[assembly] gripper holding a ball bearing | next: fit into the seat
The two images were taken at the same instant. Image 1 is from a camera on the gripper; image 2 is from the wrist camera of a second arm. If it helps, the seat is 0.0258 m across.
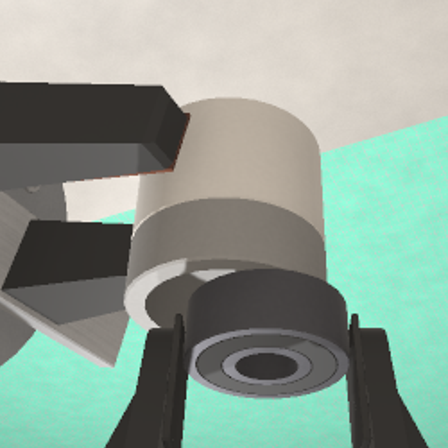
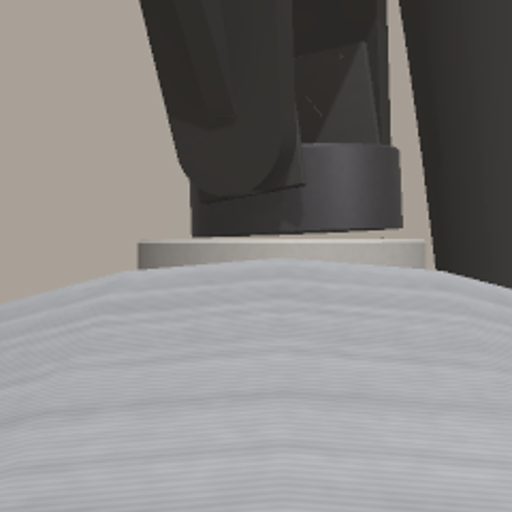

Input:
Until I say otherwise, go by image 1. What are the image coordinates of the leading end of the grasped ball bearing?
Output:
(267, 311)
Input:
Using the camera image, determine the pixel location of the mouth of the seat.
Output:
(226, 310)
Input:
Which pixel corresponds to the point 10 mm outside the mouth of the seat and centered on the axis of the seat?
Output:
(224, 370)
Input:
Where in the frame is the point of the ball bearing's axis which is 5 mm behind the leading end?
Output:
(266, 340)
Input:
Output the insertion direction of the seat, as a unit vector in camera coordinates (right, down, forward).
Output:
[0.00, -0.83, 0.55]
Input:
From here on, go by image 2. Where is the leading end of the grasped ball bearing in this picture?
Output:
(297, 232)
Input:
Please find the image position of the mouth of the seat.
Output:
(282, 238)
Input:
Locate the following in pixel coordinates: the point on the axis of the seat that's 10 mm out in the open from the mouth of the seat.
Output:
(282, 150)
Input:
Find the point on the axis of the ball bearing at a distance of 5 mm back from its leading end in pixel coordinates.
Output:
(295, 190)
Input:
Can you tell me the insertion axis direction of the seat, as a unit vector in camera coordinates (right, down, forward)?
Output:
[0.00, 1.00, -0.01]
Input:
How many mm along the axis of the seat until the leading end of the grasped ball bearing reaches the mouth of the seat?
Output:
1 mm
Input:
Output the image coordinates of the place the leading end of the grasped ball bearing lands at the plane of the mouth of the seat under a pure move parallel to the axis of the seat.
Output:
(297, 238)
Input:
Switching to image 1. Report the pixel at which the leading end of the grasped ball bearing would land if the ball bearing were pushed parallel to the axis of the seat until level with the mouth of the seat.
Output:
(267, 307)
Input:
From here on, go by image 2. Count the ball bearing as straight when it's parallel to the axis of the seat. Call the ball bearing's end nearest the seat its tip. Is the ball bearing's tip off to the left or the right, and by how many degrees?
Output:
The right, 2°
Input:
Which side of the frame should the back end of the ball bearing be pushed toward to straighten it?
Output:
Right
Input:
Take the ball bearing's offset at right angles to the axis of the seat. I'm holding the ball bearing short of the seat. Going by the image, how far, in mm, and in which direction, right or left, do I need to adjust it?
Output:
2 mm, left
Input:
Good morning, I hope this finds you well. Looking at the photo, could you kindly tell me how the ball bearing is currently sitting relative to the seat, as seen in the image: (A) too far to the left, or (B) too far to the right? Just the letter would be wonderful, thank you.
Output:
B
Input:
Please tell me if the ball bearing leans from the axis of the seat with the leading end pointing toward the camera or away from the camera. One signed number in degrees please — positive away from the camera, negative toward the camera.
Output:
-1
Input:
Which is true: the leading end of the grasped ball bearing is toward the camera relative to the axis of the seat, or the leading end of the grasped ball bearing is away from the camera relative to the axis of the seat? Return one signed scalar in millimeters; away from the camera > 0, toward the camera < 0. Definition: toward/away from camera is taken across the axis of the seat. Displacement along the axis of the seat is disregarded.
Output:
6
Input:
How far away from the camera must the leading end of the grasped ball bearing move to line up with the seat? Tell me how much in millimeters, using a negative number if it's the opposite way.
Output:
-6
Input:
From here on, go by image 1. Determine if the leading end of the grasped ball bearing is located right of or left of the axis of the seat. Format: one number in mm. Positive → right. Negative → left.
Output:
6
